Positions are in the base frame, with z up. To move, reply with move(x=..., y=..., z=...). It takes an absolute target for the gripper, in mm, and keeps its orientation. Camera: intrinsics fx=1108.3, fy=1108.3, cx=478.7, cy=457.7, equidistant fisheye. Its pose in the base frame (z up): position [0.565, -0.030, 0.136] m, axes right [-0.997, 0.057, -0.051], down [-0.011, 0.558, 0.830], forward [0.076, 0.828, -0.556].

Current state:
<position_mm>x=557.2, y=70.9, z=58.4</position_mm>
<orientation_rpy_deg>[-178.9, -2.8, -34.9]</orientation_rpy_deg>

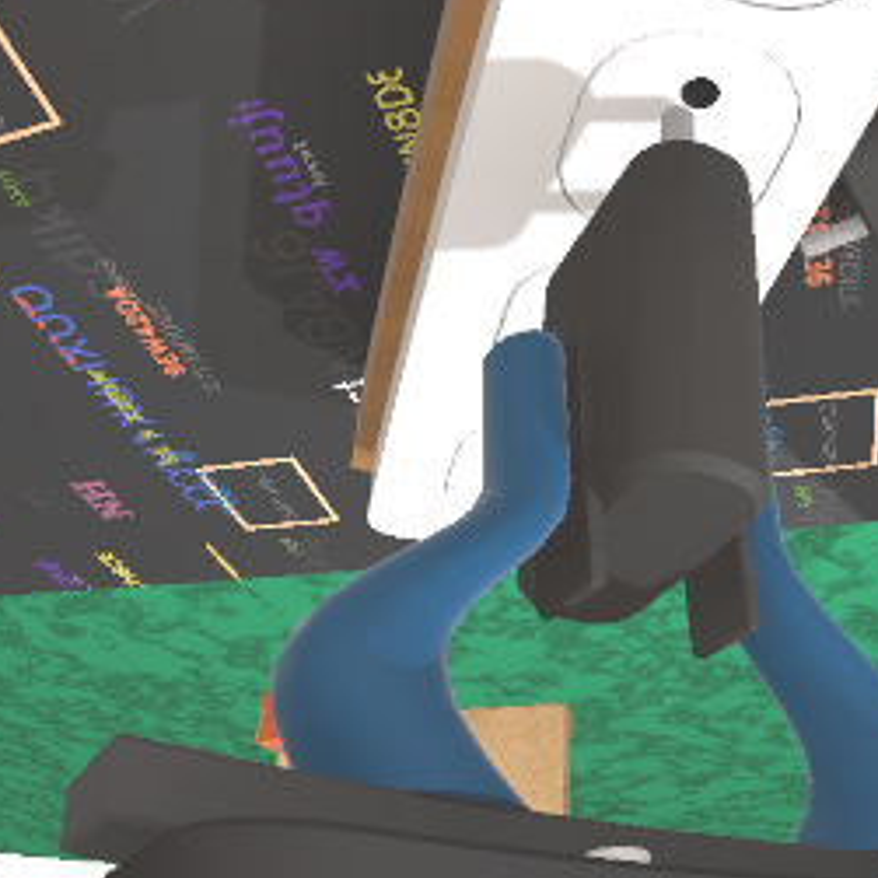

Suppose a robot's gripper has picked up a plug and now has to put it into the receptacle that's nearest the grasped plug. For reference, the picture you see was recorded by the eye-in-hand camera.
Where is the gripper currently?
x=557.2, y=70.9, z=58.4

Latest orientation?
[-178.9, -2.8, -34.9]
